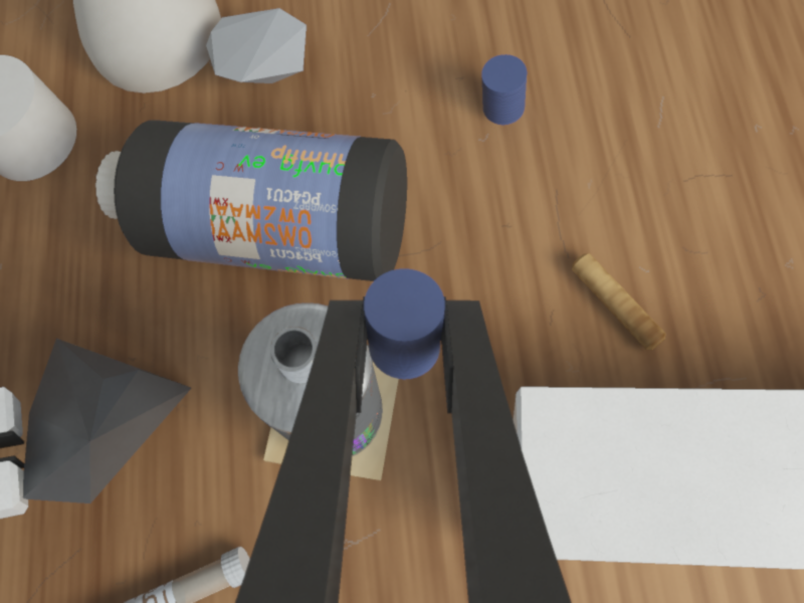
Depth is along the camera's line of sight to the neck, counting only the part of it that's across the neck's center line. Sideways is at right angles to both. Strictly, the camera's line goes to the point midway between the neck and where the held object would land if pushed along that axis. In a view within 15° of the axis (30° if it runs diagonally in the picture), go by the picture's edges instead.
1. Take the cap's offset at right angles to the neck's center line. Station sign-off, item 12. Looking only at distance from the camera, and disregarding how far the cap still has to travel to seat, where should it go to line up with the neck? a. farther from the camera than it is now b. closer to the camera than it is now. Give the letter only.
a

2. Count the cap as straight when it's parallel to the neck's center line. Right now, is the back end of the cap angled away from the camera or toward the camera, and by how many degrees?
Away from the camera, 8 degrees

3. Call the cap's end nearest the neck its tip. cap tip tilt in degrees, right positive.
-4

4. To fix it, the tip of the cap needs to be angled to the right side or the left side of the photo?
It needs to be angled to the right side.

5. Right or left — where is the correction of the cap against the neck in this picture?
Left

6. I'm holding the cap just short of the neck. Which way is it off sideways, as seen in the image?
Right.
